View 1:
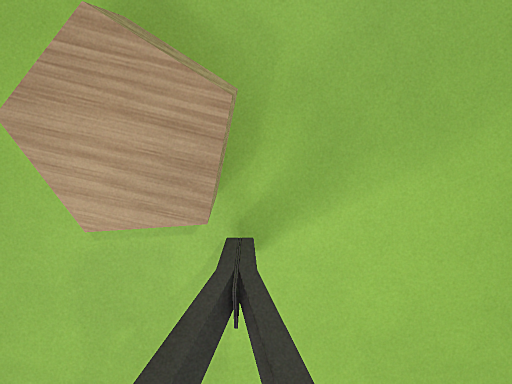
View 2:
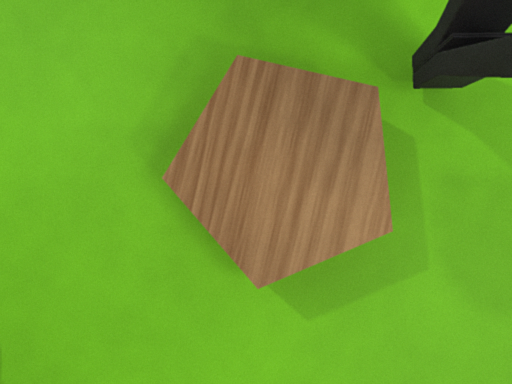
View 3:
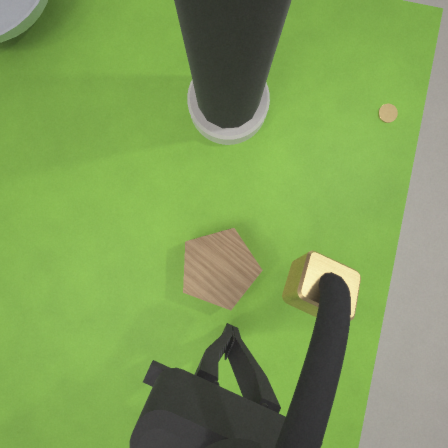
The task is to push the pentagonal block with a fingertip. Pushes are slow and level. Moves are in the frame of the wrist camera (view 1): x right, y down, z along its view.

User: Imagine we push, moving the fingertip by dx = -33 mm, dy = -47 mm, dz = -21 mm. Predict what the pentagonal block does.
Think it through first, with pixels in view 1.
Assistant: The push goes from (240, 253) to (164, 159).
In view 1, it goes mostly up.
The center of mass is at (137, 135). Projected to the push's height, it's at (142, 132).
The push's line passes through the center of mass.
Pushing up, through the center of mass, slides it with almost no turn.
Answer: It slides along with almost no turn.
